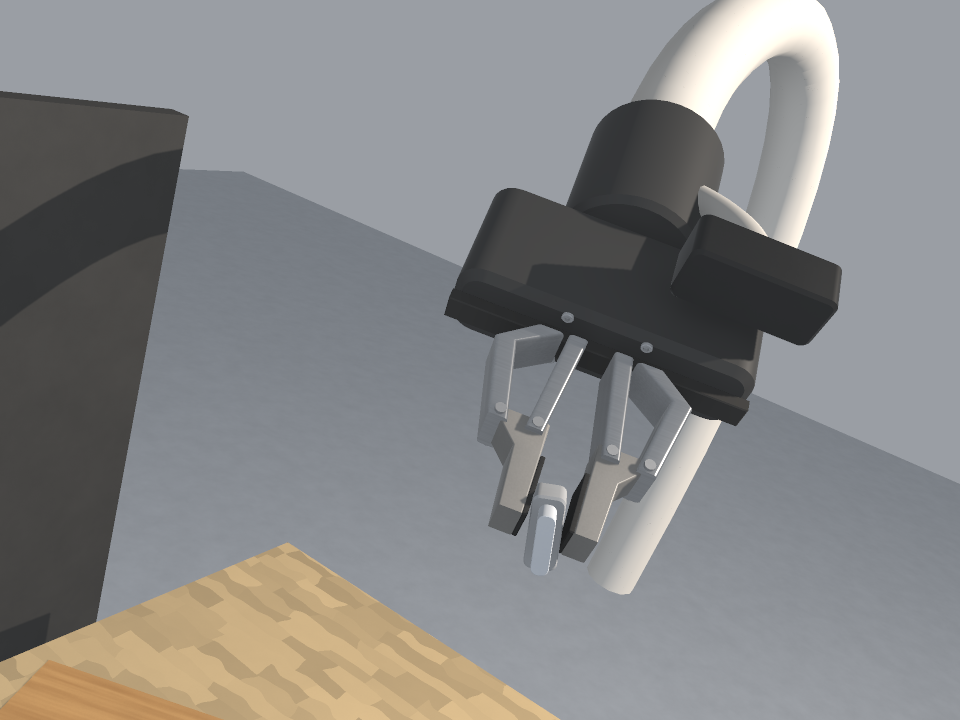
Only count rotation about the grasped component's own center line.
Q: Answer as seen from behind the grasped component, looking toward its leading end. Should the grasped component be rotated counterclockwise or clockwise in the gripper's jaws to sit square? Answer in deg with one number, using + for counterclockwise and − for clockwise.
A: 13
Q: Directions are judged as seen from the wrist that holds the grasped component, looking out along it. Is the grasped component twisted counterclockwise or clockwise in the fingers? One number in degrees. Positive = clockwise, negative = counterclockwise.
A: 13
